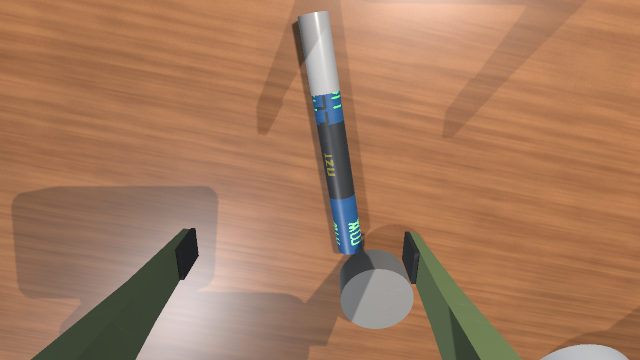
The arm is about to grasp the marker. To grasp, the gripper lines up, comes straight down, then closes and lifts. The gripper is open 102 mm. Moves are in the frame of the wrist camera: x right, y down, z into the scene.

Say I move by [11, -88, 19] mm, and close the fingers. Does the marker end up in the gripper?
Yes.

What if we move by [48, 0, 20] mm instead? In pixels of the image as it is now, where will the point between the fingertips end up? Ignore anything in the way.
[389, 236]
